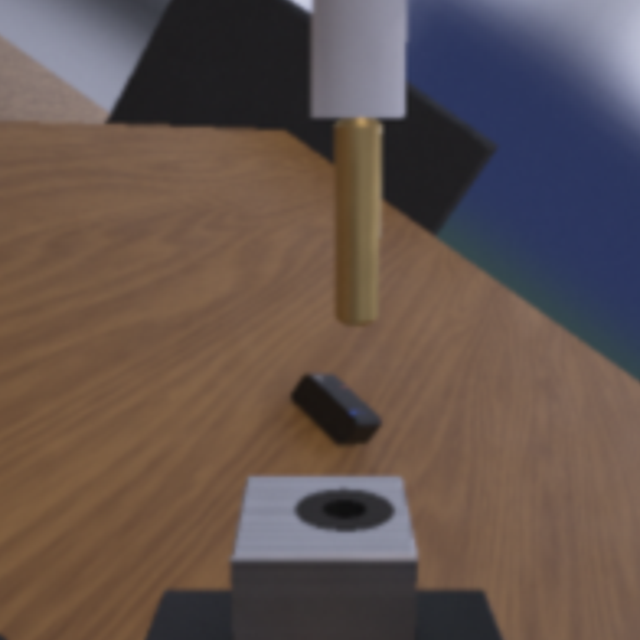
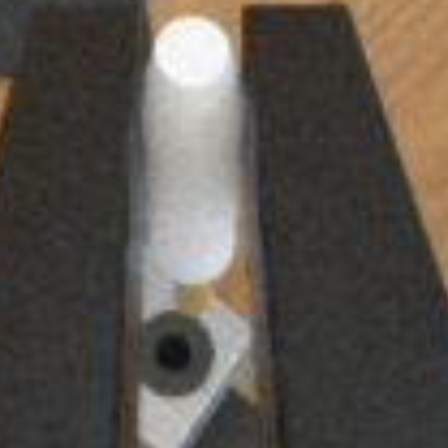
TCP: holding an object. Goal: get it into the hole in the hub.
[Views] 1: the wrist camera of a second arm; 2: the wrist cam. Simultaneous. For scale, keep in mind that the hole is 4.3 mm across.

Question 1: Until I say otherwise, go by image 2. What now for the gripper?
Shift the object 2.3 mm left and 1.4 mm toward the bottom of the picture. Then slide it straight in.

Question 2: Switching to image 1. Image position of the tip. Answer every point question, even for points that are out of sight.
(356, 323)

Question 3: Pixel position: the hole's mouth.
(344, 509)

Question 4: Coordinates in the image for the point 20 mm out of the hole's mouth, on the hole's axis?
(346, 303)

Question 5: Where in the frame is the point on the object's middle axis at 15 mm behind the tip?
(357, 153)

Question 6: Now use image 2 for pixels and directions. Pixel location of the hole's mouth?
(173, 353)

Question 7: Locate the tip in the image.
(191, 297)

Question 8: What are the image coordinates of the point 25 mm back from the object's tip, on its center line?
(192, 215)

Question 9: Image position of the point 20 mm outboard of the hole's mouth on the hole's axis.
(169, 306)

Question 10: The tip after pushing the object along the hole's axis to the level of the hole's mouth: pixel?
(193, 340)

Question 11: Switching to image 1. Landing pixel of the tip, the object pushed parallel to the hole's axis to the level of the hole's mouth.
(354, 498)

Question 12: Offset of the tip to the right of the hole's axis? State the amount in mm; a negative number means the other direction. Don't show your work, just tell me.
0.9

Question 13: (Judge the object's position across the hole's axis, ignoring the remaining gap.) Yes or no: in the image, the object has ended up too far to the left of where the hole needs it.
No

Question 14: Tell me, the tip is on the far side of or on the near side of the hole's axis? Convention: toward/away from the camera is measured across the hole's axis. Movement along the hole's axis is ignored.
far side
